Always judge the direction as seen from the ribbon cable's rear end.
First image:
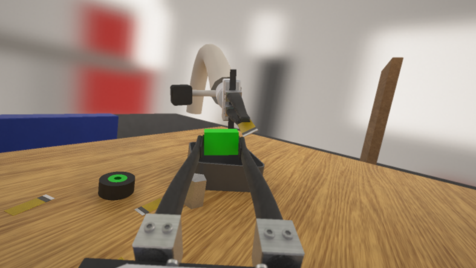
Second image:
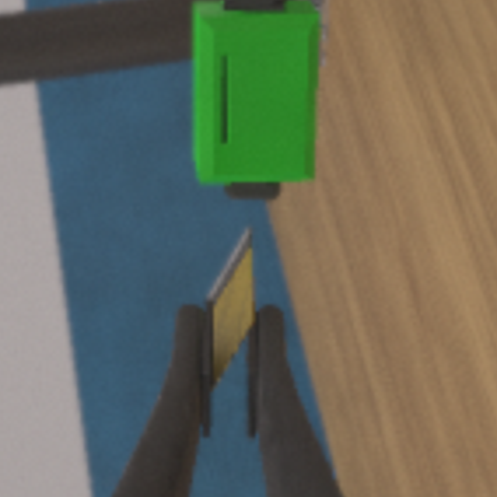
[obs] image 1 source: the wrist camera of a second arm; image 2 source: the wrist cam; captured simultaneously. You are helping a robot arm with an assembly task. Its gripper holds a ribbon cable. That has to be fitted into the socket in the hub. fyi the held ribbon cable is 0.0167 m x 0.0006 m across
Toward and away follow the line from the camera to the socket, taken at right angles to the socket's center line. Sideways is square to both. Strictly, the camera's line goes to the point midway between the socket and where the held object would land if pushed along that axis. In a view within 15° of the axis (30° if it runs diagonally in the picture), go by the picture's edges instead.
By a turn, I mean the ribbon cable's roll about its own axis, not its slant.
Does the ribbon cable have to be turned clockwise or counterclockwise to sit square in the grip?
counterclockwise
